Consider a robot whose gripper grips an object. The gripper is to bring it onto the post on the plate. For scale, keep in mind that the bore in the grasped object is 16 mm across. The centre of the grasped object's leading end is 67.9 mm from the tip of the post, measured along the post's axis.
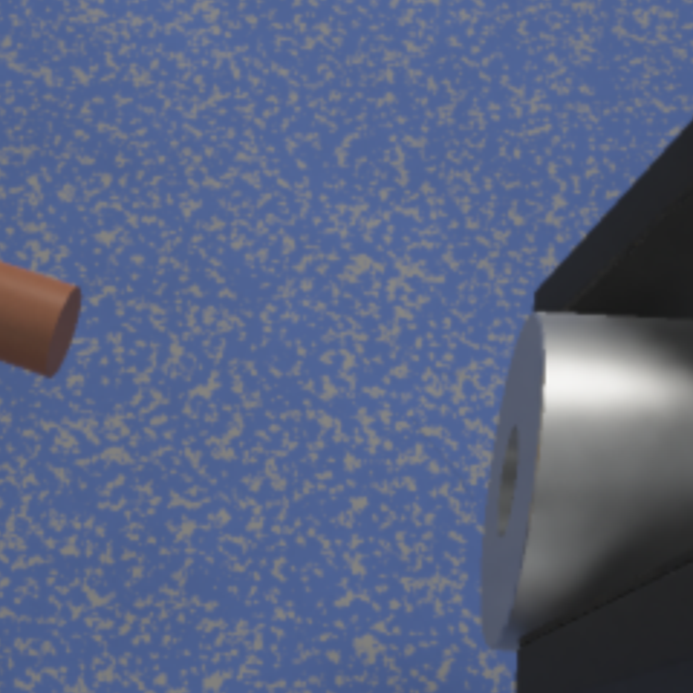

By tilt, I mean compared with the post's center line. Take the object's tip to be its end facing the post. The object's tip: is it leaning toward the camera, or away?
away

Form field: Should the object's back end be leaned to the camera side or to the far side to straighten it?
The back end should be leaned 4° to the far side.

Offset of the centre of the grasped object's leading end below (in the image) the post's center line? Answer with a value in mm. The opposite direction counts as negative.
0

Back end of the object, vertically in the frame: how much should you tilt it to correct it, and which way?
14°, down

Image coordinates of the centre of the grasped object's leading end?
(507,483)

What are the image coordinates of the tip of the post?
(64,332)

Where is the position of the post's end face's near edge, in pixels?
(54,329)

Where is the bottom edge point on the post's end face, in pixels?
(49,378)

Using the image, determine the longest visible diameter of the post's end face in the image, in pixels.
95 px

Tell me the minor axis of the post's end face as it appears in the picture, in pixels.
20 px

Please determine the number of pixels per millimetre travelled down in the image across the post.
6.7

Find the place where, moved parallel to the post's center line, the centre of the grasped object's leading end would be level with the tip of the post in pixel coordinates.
(61,333)

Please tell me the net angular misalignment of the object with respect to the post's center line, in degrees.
15°
